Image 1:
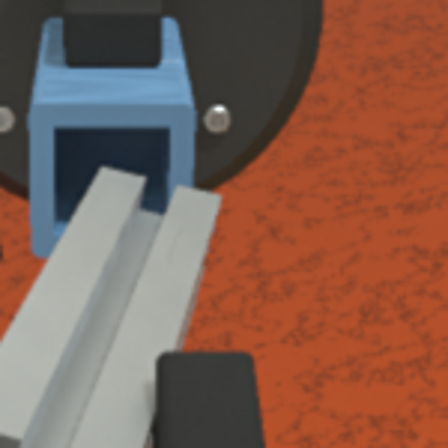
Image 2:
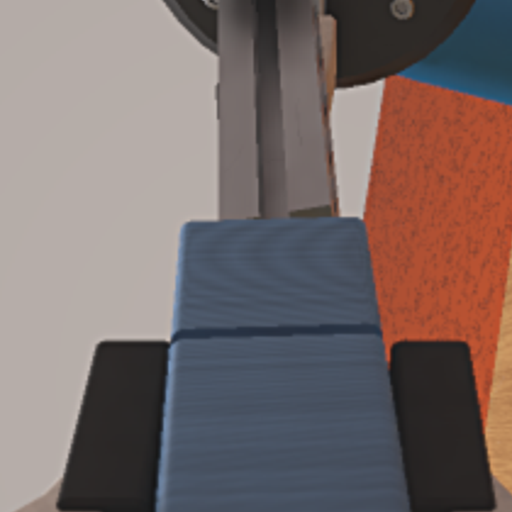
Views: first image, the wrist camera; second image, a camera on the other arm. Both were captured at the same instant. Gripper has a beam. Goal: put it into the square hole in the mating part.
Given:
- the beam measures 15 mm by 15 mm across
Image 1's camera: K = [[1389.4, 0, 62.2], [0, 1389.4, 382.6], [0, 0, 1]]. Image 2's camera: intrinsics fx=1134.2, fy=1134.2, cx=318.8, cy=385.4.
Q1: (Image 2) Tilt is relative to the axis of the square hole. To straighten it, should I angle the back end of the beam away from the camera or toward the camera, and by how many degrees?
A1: Away from the camera, 10 degrees
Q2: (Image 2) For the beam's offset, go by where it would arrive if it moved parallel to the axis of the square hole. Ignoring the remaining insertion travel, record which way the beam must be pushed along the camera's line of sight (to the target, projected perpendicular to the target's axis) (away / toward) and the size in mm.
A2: Toward, 4.7 mm
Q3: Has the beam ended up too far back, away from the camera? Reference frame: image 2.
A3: Yes
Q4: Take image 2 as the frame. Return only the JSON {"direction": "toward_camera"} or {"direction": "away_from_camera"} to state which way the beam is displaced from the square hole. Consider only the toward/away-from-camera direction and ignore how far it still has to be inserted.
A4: {"direction": "away_from_camera"}
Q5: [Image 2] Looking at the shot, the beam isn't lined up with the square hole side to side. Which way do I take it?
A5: Left
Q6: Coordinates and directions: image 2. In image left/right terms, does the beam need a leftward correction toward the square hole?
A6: Yes
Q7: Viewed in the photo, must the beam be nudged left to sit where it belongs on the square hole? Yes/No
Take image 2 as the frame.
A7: Yes
